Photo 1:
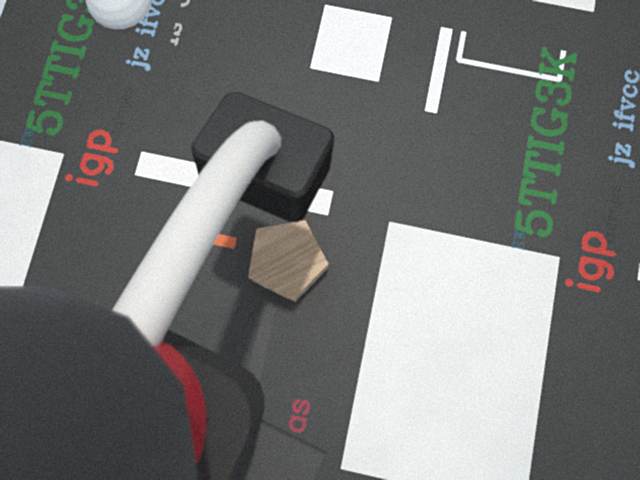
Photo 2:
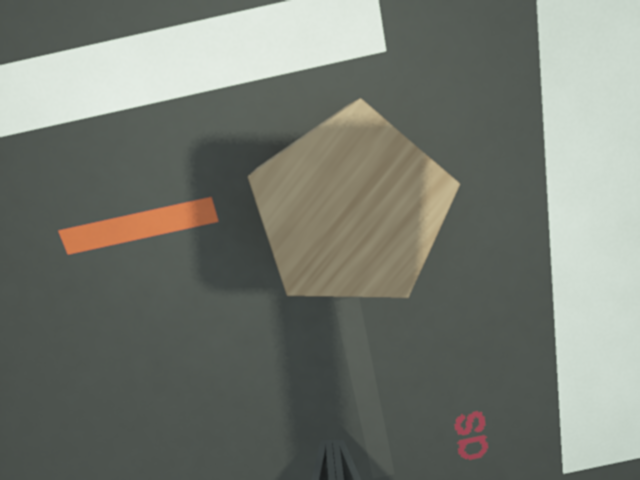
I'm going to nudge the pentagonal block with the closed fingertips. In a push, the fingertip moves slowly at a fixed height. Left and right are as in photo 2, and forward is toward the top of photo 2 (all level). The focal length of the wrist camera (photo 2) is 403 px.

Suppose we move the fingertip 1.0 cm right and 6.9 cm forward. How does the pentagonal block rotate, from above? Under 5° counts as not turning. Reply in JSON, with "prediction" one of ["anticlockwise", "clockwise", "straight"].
{"prediction": "anticlockwise"}

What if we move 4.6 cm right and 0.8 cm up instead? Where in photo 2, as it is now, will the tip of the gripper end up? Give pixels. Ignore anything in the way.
(498, 470)

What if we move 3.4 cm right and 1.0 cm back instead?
(444, 479)
